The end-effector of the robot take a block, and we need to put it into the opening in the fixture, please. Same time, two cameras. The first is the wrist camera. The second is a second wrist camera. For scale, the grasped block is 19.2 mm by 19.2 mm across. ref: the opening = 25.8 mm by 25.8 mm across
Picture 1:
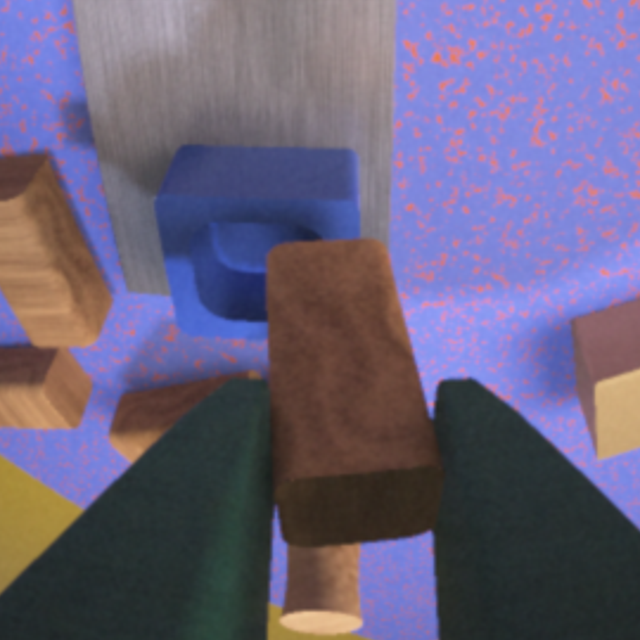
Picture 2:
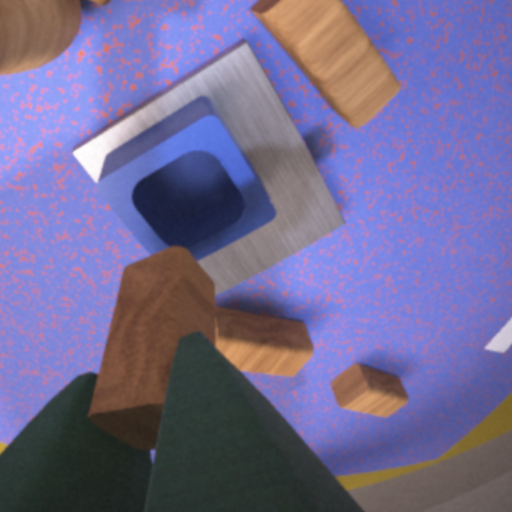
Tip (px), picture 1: (328,285)
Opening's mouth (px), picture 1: (260,276)
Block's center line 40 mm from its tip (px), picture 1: (357,494)
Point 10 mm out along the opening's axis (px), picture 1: (254,312)
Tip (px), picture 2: (169,280)
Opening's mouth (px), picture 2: (189,202)
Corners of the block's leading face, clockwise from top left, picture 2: (117,268), (181,241), (220,289), (158,312)
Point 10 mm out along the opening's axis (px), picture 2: (191,223)
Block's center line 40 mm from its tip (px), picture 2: (153,418)
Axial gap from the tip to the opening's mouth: 13.0 mm
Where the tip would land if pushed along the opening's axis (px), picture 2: (168,250)
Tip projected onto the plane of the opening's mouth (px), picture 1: (330,236)

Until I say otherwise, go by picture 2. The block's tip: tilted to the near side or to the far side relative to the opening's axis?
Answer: Near side

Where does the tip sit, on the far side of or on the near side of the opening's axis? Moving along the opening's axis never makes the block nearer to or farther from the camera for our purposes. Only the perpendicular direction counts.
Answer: Far side

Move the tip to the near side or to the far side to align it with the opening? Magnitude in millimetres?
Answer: Near side, 15.3 mm

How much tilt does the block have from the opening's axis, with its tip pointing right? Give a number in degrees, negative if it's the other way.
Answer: +6

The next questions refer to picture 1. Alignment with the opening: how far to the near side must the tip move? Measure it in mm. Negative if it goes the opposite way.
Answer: -11.8

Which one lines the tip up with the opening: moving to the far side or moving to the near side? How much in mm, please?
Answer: Far side, 11.8 mm

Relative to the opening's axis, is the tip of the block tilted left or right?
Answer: Left
